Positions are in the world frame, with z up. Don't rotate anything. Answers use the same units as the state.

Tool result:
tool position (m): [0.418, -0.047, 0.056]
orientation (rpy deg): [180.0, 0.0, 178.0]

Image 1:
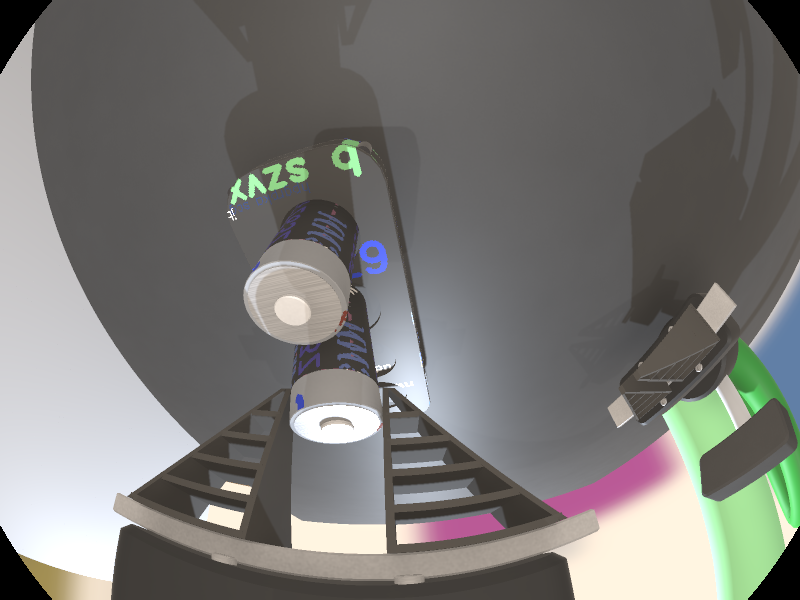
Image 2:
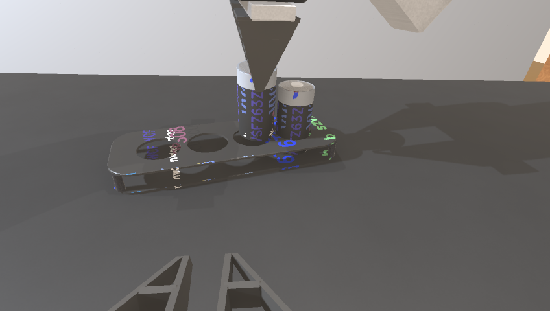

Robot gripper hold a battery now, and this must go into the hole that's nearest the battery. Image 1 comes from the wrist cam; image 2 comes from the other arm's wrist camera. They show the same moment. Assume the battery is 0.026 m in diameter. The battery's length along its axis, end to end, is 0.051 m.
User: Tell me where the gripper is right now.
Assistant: [0.418, -0.047, 0.056]
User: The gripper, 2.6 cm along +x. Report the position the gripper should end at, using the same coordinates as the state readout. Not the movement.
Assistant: [0.444, -0.047, 0.056]
